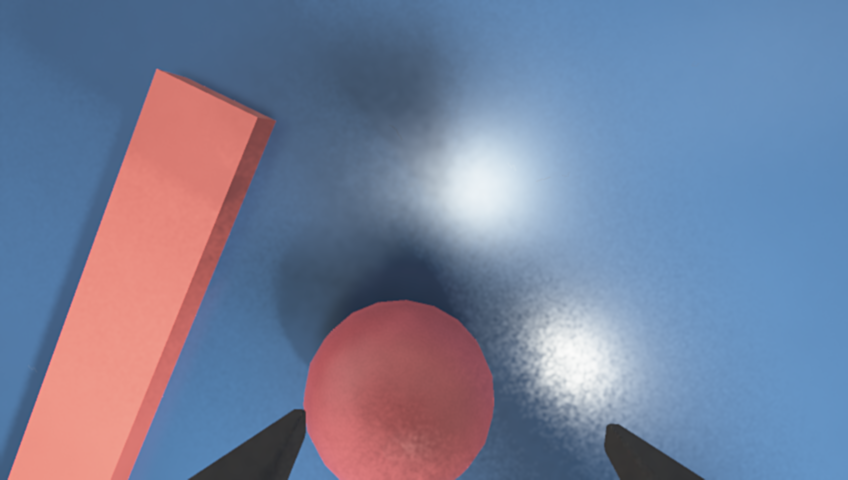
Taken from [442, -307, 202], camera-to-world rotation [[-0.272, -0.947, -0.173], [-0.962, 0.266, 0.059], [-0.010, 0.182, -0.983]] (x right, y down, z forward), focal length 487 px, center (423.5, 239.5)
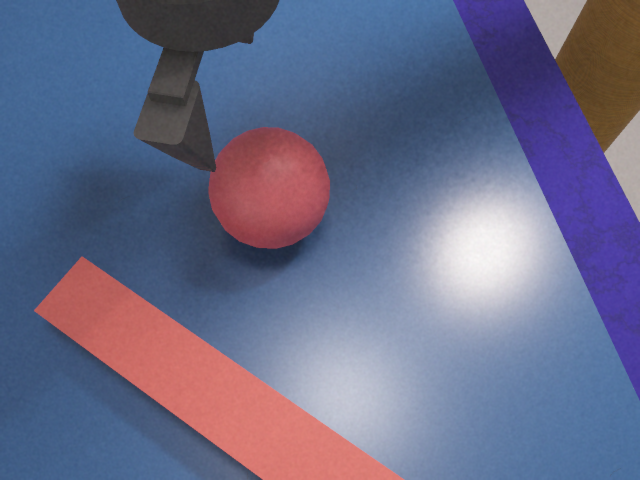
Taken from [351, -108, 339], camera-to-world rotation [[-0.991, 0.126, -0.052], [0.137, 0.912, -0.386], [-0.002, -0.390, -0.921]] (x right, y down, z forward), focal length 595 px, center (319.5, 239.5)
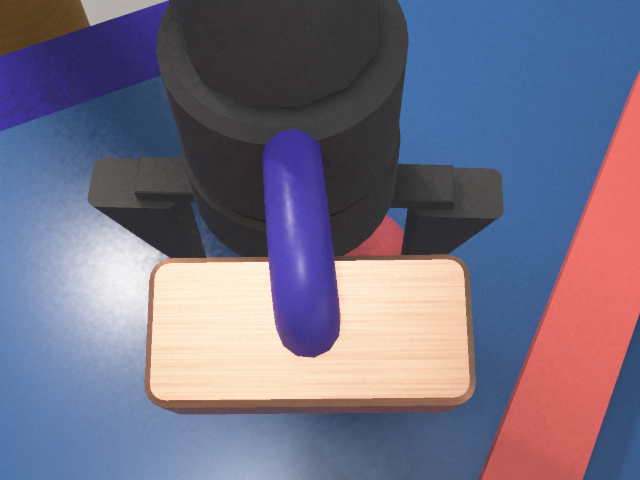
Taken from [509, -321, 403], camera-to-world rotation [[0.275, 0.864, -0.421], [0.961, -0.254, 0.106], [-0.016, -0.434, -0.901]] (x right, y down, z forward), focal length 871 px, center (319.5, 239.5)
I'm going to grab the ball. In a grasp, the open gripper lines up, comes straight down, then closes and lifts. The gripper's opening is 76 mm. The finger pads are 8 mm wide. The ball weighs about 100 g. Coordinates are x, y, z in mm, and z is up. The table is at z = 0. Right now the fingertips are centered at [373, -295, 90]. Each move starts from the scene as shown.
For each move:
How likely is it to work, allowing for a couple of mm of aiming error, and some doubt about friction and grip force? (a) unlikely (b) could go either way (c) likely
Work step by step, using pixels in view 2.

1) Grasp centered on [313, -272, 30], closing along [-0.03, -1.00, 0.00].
Open fingertips: [340, 127] and [356, 241]
Their height above the table: 30 mm
Way in: clear.
Between the pads: nothing. They close 7 mm to the side of it.
Answer: a

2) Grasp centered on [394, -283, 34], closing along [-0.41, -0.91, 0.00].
Open fingertips: [183, 237] and [229, 126]
Their height above the table: 34 mm
Way in: clear.
The fingers overlap it by 12 mm from their tips.
They only catch its edge, so the first finger pushes it aside.
Answer: a

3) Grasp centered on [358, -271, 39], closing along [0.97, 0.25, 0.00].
Open fingertips: [206, 209] and [331, 163]
Their height above the table: 39 mm
Way in: clear.
The fingers overlap it by 30 mm from their tips.
Width at the pads: 68 mm
Once gripped, the pads press on it about 10° from head-on.
Weight: about 100 g
Center of mass: [269, 188], 1 mm horizontally from the middle of where it's gripped
The pads can hold that.
Answer: c

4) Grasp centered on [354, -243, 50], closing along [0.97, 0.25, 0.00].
Open fingertips: [215, 247] and [347, 198]
Their height above the table: 50 mm
Way in: clear.
The fingers overlap it by 8 mm from their tips.
They meet a corner or a slope.
That's too steep for friction to hold.
Answer: a

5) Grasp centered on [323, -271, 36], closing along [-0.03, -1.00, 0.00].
Open fingertips: [323, 125] and [339, 241]
Their height above the table: 36 mm
Way in: clear.
The fingers overlap it by 13 mm from their tips.
They only catch its edge, so the first finger pushes it aside.
Answer: a

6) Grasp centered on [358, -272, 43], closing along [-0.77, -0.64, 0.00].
Open fingertips: [219, 226] and [314, 138]
Their height above the table: 43 mm
Way in: clear.
The fingers overlap it by 27 mm from their tips.
Width at the pads: 66 mm
Once gripped, the pads press on it about 10° from head-on.
Weight: about 100 g
Center of mass: [269, 188], 2 mm horizontally from the middle of where it's gripped
The pads can hold that.
Answer: c
